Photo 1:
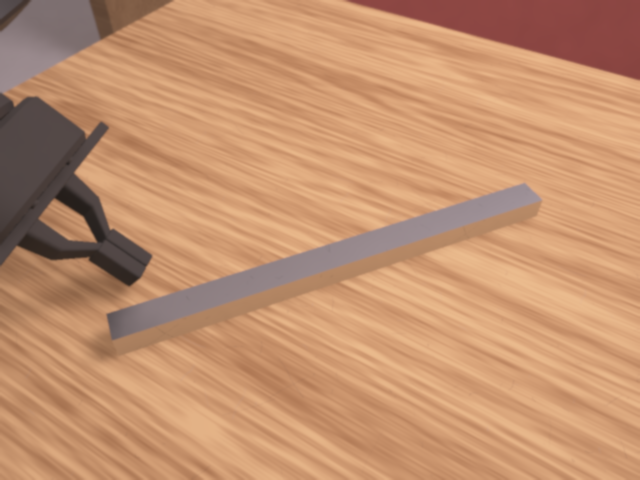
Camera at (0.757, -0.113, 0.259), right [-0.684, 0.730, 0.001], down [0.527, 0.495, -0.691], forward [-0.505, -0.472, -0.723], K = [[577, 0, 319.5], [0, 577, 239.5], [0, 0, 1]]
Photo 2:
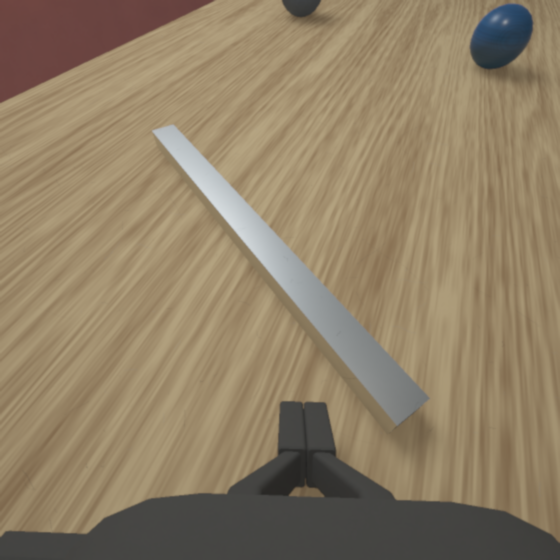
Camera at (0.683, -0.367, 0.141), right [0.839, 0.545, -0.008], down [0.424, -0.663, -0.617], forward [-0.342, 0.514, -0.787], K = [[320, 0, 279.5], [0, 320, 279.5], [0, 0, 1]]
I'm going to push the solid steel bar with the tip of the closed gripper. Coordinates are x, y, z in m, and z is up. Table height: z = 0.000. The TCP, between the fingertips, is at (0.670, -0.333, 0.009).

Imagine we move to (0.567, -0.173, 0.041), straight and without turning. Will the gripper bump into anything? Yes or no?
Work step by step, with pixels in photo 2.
Path of the gripper's tip: (302, 417) to (293, 111)
Height above the table: 0.009 m to 0.041 m
After 0.037 m, a finger hits the solid steel bar at (320, 333).
Answer: Yes
